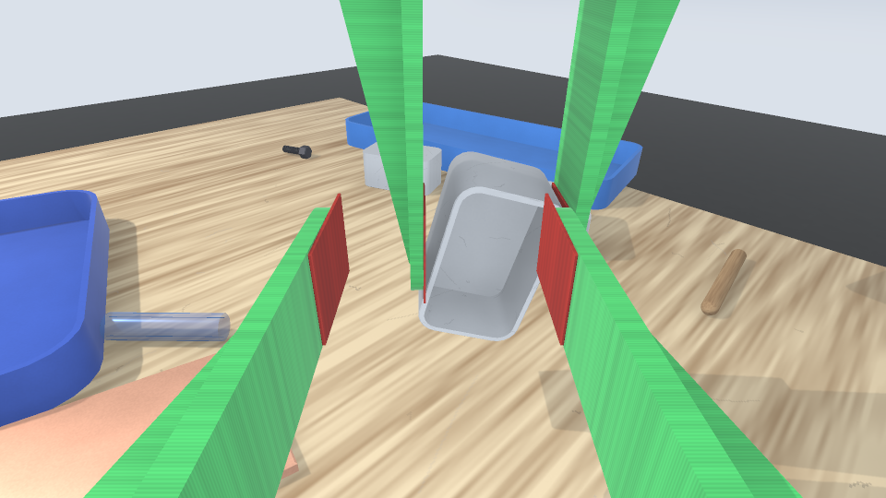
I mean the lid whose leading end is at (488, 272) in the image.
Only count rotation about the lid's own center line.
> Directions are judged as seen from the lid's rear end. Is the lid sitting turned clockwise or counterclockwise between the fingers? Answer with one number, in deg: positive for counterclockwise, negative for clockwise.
14.4

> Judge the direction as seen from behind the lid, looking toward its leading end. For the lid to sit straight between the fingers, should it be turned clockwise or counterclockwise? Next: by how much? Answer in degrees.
14.4° clockwise

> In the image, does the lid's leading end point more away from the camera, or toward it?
toward

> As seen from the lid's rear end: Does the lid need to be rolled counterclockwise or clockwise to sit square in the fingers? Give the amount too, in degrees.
14.4° clockwise

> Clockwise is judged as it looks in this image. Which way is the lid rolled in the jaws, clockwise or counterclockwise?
clockwise
